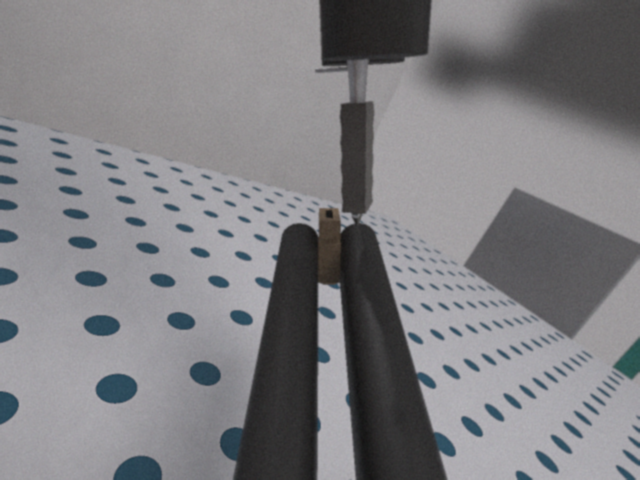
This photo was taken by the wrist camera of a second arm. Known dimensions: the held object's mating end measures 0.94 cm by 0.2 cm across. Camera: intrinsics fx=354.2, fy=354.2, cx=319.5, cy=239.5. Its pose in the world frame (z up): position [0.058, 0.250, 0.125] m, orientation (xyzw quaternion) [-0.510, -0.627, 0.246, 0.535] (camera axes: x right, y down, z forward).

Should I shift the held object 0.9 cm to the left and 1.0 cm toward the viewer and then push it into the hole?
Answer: Not yet. That move goes the wrong way. Tilt the held object's rear end 2.3° to the right, pivoting on its tip. Turn it 17.9° anticlockwise, as seen from its rear end. Shift the held object 0.9 cm to the left and 1.0 cm away from the viewer. Then guide it straight in.
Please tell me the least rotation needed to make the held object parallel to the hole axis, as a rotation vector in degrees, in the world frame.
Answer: [-3, -1, 0]
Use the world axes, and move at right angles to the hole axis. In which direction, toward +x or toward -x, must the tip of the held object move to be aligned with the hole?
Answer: -x
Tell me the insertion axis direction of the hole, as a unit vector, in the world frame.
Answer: [0.01, 0.42, -0.91]
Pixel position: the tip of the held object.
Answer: (357, 223)
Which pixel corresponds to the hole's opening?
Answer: (329, 213)
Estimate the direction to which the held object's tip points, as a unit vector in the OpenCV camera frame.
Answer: [0.04, 0.92, 0.39]
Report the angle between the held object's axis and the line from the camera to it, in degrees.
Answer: 69.5
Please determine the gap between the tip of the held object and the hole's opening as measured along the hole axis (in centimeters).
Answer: 0.0
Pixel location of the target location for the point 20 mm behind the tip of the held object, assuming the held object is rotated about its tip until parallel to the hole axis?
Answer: (360, 157)
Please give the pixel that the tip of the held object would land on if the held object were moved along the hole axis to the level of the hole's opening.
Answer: (357, 223)
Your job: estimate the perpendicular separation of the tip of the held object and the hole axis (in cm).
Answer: 1.3
